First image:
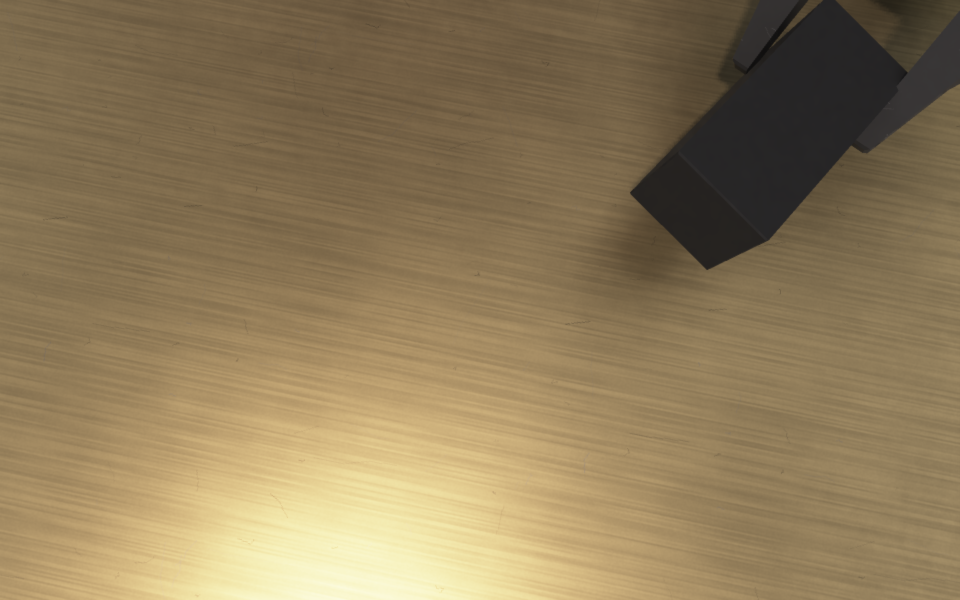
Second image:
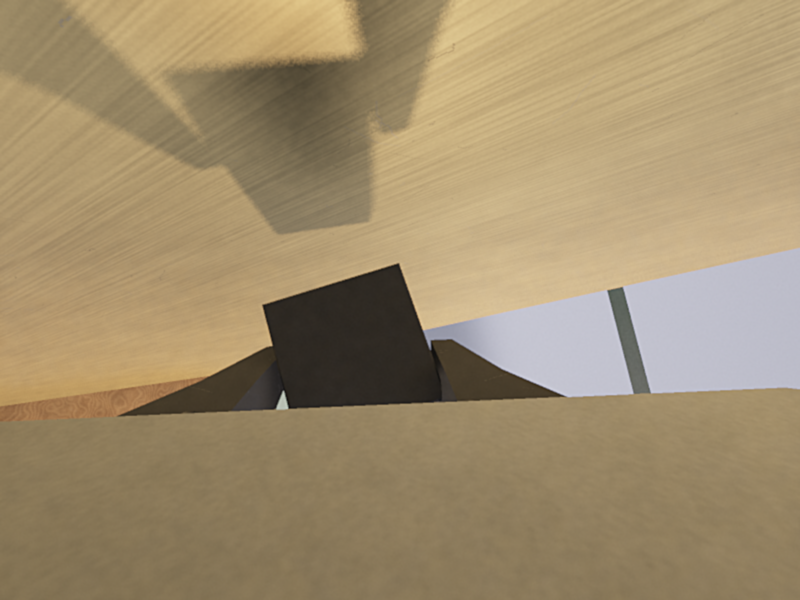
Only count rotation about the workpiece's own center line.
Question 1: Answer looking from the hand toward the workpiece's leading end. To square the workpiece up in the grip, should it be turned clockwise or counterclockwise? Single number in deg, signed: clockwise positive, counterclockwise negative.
16

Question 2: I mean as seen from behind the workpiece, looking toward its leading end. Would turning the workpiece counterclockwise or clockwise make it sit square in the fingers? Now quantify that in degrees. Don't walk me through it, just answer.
clockwise, 16 degrees

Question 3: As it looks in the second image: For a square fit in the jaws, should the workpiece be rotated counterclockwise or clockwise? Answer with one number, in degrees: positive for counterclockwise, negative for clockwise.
-16

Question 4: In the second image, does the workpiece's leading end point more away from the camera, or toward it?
away

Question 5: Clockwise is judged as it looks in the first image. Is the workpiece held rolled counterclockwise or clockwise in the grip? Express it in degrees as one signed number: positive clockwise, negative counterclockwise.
16
